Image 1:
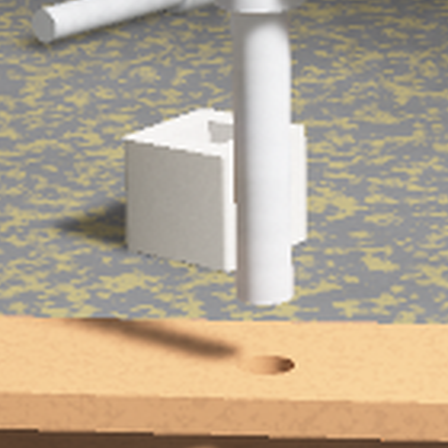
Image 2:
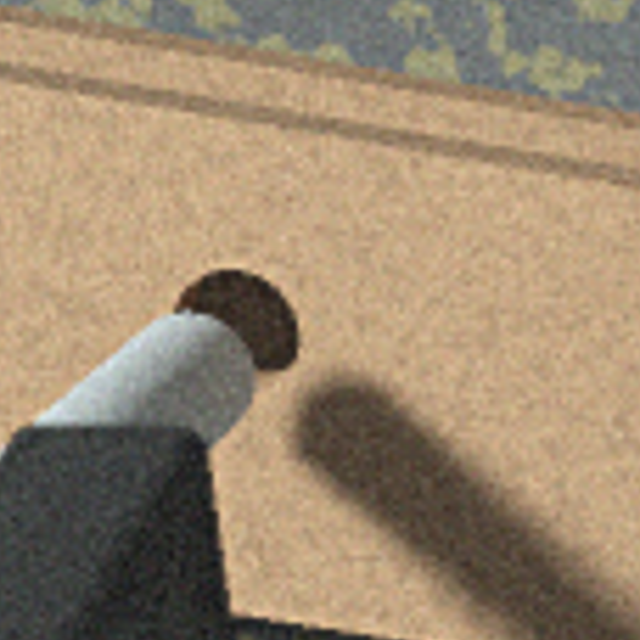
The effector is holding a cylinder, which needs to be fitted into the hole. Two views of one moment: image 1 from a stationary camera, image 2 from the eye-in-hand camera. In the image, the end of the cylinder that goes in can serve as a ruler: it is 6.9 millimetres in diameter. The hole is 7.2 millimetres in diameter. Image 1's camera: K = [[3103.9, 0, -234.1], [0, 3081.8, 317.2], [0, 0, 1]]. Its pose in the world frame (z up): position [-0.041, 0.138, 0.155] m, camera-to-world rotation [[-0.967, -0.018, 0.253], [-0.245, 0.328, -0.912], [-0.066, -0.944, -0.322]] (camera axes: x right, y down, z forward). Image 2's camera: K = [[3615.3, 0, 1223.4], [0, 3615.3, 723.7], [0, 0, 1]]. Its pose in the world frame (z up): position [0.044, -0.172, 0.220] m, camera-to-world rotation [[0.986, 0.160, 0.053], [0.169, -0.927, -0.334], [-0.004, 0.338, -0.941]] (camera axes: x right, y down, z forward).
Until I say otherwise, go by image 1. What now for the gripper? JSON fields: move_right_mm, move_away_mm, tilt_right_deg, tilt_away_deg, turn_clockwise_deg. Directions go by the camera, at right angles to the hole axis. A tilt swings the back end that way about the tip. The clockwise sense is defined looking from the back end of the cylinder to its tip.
{"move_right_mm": 0.0, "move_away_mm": -0.2, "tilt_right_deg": 0, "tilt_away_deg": 0, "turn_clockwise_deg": 0}
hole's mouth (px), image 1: (265, 365)
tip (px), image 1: (264, 295)
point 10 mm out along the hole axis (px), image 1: (264, 289)
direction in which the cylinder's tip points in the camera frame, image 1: [0.07, 0.95, 0.32]
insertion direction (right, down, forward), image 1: [0.07, 0.94, 0.32]
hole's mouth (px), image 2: (235, 332)
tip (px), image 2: (192, 375)
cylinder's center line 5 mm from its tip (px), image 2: (166, 399)
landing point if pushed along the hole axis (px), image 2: (236, 335)
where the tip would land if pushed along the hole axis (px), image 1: (265, 364)
